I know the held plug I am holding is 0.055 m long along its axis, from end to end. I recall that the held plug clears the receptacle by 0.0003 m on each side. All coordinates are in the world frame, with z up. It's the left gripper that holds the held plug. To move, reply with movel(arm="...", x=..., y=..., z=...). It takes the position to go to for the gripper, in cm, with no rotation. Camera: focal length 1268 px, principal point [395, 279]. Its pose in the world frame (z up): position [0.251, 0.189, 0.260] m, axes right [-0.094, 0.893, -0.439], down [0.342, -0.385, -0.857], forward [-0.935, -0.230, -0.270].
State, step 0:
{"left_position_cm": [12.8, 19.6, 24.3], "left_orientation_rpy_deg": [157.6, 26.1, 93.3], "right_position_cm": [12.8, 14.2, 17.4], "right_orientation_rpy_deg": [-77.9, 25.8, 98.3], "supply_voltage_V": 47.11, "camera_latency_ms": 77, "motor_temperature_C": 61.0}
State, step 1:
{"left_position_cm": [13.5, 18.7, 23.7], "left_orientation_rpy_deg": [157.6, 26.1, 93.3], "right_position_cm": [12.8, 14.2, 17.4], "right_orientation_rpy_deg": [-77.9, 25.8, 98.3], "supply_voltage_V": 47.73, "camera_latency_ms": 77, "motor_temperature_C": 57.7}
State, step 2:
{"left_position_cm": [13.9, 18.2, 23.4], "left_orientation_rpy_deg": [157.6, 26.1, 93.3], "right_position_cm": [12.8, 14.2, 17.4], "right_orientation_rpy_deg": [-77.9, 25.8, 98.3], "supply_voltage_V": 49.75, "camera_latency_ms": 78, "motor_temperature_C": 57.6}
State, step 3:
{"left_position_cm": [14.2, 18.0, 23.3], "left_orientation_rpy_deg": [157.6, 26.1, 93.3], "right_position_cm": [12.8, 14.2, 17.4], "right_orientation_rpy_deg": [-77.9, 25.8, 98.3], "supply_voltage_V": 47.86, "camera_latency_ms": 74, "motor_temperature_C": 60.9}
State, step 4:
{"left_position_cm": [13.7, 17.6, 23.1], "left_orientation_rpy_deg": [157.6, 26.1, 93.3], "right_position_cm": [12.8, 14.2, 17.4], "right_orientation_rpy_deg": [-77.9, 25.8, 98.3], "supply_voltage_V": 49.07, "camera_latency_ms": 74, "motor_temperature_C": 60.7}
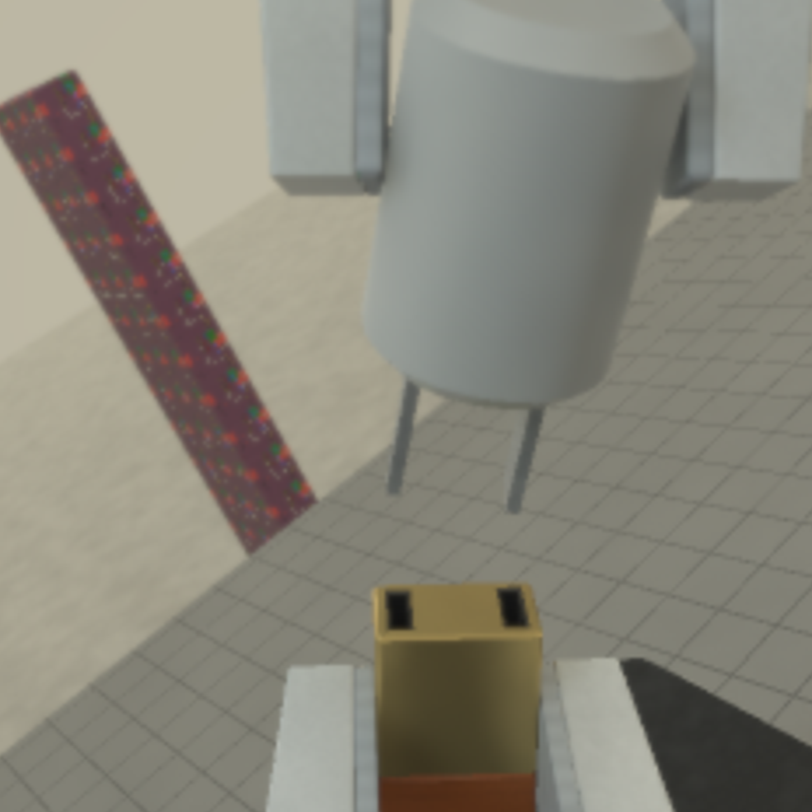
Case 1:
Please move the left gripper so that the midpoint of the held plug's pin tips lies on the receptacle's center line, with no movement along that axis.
movel(arm="left", x=13.7, y=17.7, z=23.1)
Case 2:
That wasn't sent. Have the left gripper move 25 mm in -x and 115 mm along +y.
movel(arm="left", x=11.2, y=29.1, z=23.1)
